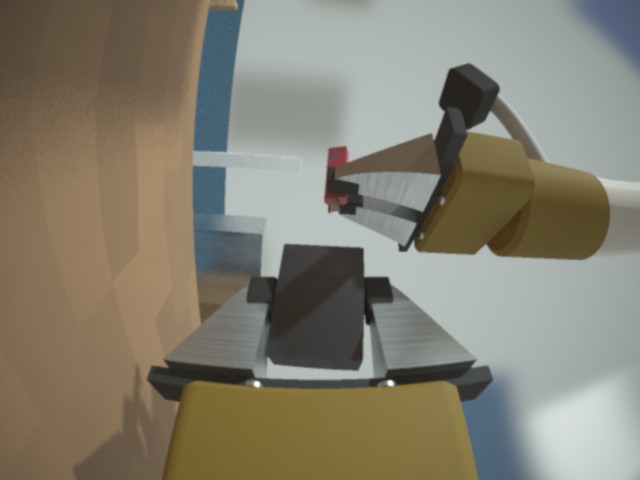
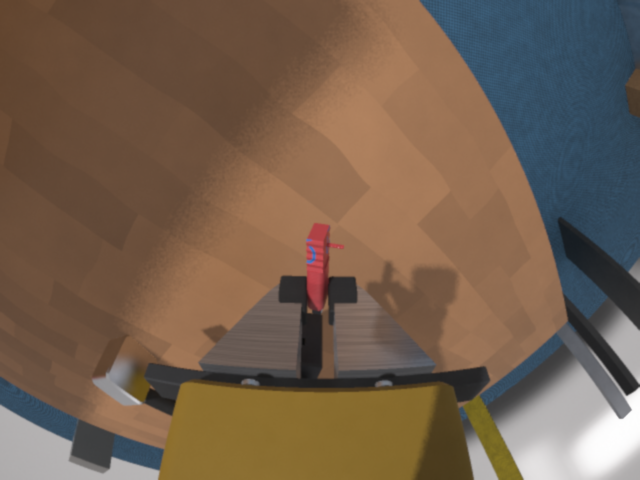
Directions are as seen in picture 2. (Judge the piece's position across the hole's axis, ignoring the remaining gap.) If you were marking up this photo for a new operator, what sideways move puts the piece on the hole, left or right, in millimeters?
Left, 3 mm
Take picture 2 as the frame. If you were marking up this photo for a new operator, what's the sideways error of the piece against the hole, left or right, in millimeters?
Right, 3 mm
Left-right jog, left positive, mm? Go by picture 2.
3 mm
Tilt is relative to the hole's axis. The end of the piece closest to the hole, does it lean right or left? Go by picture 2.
It leans right.
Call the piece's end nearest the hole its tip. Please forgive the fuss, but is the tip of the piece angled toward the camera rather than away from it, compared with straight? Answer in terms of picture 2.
No
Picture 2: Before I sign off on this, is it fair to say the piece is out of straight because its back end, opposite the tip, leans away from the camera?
No
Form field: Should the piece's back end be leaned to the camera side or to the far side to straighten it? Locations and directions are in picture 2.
The back end should be leaned 3° to the far side.
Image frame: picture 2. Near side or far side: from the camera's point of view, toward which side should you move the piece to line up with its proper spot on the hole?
Near side
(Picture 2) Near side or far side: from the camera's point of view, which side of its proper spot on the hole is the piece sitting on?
Far side
